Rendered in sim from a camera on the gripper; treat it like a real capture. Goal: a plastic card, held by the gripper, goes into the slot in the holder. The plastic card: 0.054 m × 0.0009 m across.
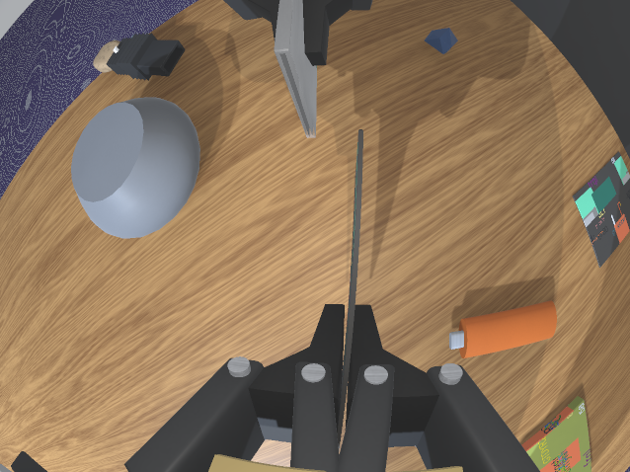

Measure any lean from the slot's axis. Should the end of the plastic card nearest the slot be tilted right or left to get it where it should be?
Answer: left
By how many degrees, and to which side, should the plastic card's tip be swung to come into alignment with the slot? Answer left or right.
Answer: 2.0 degrees, left
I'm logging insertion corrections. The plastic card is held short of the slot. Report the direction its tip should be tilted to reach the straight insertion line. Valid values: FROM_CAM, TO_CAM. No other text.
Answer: FROM_CAM
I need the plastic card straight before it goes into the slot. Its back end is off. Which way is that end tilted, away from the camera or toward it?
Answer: Away from the camera.
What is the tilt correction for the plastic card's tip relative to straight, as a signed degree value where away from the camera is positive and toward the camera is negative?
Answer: +6.4°
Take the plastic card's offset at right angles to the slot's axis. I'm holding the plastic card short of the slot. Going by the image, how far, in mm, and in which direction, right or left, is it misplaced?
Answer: 17.1 mm, right
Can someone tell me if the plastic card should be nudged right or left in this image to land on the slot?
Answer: It should be nudged left.
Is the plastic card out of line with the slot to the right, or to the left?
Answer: right
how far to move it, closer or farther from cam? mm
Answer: farther, 8.8 mm
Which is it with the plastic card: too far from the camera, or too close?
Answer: Too close to the camera, 8.8 mm.
